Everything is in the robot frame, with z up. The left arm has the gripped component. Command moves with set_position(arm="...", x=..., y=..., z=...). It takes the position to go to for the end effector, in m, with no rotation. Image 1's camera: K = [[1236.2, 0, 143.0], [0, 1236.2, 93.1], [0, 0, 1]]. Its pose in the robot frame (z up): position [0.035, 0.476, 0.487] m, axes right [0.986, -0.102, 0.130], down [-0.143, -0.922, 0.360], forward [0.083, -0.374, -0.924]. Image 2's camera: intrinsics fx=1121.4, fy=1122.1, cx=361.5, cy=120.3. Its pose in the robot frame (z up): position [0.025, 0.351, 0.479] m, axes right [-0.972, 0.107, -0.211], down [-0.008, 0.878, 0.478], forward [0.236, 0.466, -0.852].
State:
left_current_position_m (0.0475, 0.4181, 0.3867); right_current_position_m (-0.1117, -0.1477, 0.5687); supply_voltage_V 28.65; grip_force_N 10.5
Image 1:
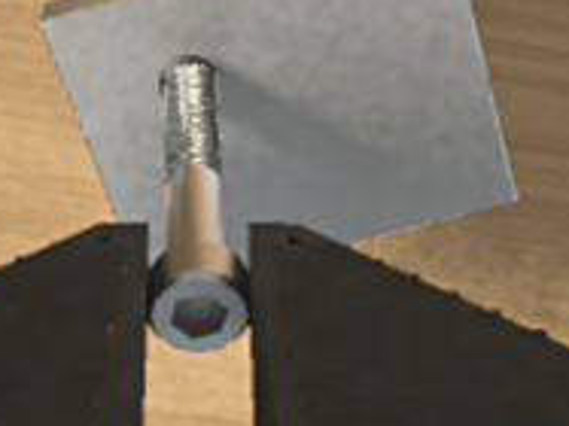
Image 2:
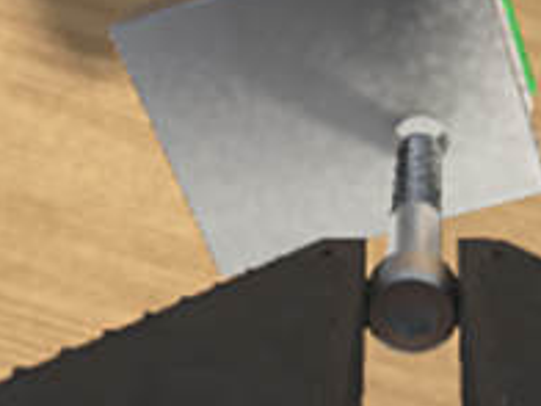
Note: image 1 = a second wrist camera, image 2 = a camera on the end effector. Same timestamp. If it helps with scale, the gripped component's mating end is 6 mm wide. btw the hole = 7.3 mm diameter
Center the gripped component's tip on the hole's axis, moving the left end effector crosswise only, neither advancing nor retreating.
set_position(arm="left", x=0.0473, y=0.4175, z=0.3866)
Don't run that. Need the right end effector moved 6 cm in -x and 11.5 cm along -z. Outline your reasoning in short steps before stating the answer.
Now at (-0.1117, -0.1477, 0.5687)
Move by (-0.0600, 0.0000, -0.1150)
x: -0.1117 - 0.0600 = -0.1717
y: -0.1477 + 0.0000 = -0.1477
z: 0.5687 - 0.1150 = 0.4537
Answer: set_position(arm="right", x=-0.1717, y=-0.1477, z=0.4537)
